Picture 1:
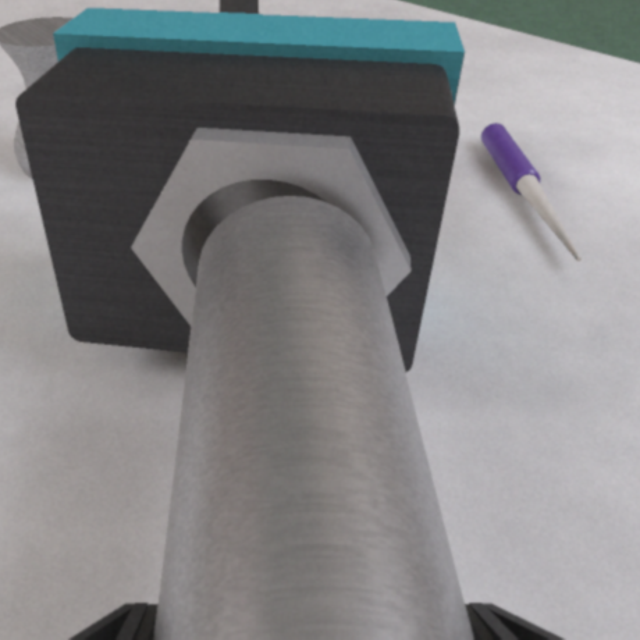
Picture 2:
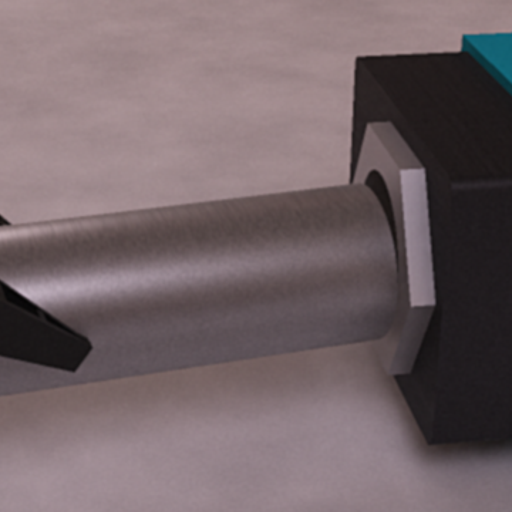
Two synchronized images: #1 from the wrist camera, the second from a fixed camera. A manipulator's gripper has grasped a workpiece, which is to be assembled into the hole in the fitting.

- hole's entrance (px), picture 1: [267, 258]
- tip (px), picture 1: [287, 274]
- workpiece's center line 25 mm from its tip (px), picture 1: [292, 352]
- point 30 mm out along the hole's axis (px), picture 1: [246, 348]
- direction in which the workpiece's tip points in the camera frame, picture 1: [0.00, -0.62, 0.78]
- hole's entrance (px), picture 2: [377, 248]
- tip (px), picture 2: [366, 261]
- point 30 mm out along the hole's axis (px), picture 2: [257, 256]
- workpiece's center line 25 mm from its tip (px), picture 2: [268, 274]
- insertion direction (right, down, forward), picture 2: [0.99, -0.07, 0.13]
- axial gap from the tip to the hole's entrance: 4 mm
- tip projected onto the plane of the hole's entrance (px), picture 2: [382, 260]
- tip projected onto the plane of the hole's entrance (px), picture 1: [289, 264]
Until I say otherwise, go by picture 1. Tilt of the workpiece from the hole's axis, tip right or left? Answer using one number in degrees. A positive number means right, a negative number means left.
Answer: -8
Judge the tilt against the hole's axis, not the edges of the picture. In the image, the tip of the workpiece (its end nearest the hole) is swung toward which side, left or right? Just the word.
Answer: left
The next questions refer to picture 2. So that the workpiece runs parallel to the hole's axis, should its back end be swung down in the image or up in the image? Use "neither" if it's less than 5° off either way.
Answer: neither
